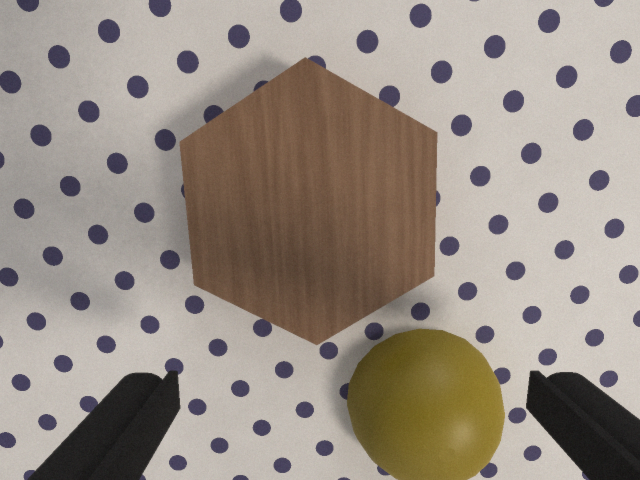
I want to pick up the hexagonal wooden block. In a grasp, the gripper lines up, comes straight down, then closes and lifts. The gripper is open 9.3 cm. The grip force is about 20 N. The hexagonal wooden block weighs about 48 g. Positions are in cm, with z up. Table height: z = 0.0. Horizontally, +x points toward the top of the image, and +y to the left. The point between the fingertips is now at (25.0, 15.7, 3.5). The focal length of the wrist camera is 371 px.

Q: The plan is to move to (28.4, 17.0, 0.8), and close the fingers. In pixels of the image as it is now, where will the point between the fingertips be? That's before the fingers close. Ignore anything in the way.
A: (305, 245)

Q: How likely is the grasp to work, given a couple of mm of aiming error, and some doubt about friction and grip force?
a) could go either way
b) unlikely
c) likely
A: c

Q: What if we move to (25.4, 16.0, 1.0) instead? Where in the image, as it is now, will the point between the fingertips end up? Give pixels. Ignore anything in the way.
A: (336, 333)
